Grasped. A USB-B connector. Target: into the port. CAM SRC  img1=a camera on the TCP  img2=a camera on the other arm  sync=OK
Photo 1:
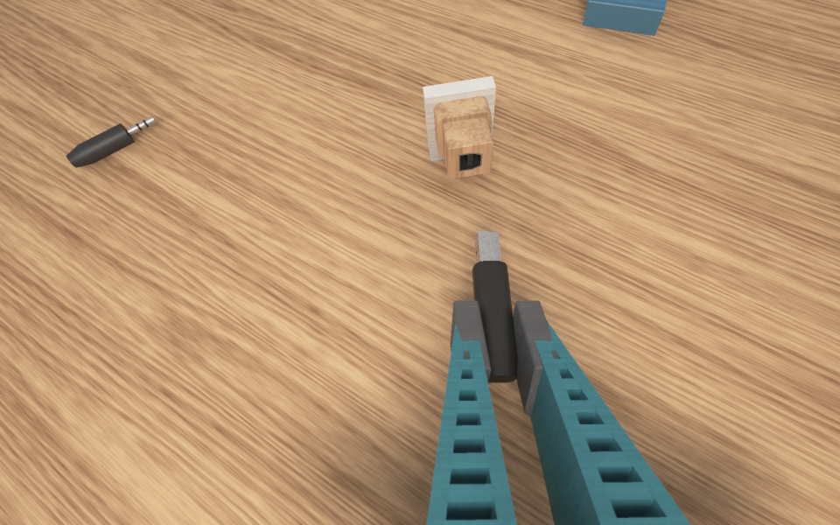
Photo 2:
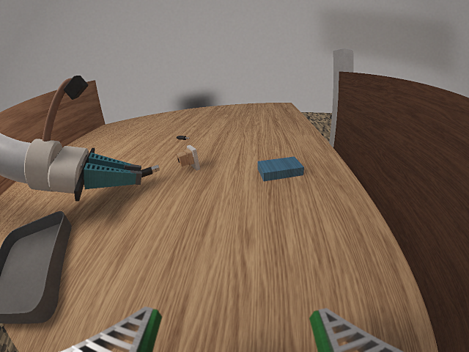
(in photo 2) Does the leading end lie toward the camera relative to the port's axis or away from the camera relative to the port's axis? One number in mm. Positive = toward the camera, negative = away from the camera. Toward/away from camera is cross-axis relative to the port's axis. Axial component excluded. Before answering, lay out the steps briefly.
Photo 2: leading end at [159, 167], port at [178, 160]
Photo 1: leading end at [486, 236], port at [470, 161]
Let g be the gap along the axis, d the offset away from photo 2's camera, and s the offset downward in photo 2
s ≈ 0.4 mm
In photo 2 it looks 33.0 mm out along the axis: 0.98 g + 0.2 d = 33.0
In photo 1 it looks -0.5 mm across the axis (right is positive): -0.97 d + 0.25 s = -0.5
Solving: g = 33.5 mm, d = 0.6 mm
Final answer: -0.6
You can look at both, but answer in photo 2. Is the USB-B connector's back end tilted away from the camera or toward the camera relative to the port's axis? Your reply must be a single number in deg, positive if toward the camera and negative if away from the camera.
-6
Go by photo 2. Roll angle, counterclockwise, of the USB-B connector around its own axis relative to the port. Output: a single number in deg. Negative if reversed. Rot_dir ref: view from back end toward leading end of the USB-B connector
-6
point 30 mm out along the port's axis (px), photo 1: [485, 227]
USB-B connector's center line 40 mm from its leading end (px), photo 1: [496, 348]
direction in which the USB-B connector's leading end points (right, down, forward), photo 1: [-0.01, -0.88, 0.47]
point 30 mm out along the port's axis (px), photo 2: [161, 166]
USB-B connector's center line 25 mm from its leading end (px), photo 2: [144, 172]
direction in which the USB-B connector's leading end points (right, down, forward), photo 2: [0.88, -0.31, 0.36]
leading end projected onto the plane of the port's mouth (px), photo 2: [178, 160]
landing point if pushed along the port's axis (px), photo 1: [469, 162]
